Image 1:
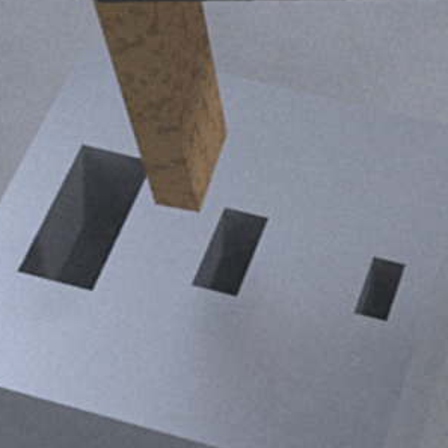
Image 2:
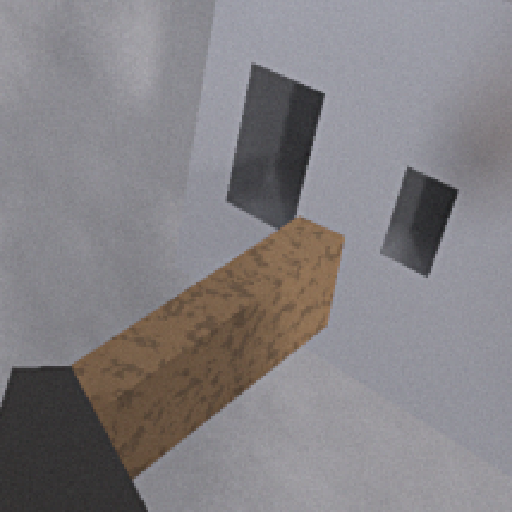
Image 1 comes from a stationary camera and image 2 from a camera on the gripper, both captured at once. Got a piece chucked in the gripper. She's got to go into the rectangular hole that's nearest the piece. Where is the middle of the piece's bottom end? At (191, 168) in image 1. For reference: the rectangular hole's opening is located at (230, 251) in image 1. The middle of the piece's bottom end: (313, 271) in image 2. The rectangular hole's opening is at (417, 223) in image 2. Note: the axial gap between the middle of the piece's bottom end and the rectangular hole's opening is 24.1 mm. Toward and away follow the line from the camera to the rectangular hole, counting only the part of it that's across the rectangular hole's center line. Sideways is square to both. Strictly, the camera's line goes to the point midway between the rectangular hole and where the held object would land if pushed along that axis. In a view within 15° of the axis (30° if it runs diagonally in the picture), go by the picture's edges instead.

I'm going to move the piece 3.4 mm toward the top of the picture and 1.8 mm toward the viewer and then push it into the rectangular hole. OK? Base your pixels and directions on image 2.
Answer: Not yet. That move goes the wrong way. Roll the piece 4 deg clockwise, as seen from its rear end. Shift the piece 3.4 mm toward the bottom of the picture and 1.8 mm toward the viewer. Then guide it straight in.
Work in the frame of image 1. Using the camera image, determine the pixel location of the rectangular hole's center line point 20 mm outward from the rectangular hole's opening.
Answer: (216, 188)
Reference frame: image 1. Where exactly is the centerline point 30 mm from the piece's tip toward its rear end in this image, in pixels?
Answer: (161, 45)
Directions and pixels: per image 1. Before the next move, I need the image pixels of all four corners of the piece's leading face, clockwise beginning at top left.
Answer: (184, 125), (227, 133), (199, 212), (155, 204)
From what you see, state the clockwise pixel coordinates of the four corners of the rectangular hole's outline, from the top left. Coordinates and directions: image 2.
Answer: (407, 166), (459, 189), (427, 278), (380, 253)
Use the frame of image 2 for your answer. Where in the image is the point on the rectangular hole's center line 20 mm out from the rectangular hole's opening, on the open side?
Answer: (351, 273)
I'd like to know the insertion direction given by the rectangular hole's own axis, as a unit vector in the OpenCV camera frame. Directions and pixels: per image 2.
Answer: [0.74, -0.36, 0.57]
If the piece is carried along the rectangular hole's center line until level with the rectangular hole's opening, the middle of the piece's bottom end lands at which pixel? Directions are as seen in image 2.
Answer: (396, 212)
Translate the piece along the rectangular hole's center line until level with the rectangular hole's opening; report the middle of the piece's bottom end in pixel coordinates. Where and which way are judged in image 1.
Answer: (210, 245)
